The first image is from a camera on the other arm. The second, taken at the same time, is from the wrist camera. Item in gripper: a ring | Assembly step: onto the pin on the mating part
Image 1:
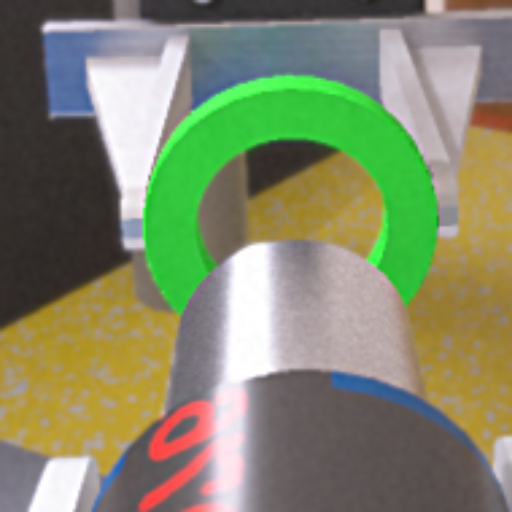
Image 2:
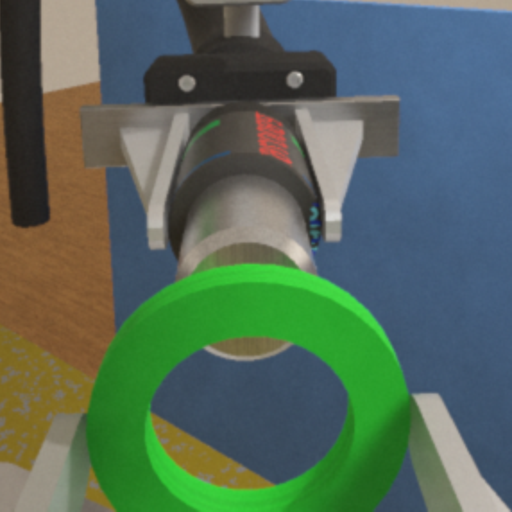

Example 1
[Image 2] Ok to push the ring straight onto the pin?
Yes. It's lined up and straight, so push it straight on.
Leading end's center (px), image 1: (291,228)
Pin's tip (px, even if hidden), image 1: (294,338)
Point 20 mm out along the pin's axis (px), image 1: (292,251)
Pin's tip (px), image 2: (247,300)
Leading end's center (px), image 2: (249,405)
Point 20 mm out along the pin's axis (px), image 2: (249,374)
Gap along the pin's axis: 26 mm
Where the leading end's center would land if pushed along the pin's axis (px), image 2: (247,300)
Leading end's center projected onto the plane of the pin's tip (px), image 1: (294,338)
